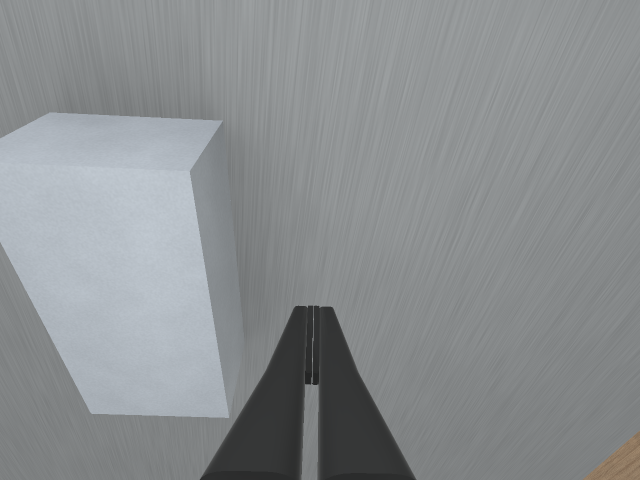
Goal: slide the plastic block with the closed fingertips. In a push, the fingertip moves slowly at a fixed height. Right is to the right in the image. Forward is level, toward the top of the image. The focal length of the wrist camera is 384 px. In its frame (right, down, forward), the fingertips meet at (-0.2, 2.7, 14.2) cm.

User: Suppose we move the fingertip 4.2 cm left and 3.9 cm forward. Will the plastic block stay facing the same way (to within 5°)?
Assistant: No.

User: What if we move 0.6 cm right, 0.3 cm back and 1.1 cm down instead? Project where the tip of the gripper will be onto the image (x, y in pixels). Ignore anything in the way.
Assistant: (330, 296)

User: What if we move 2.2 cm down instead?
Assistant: (314, 273)

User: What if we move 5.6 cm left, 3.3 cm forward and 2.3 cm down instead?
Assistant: (163, 203)

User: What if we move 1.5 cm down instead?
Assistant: (314, 284)

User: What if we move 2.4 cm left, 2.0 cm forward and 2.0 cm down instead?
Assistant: (252, 236)

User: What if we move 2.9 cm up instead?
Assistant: (311, 380)
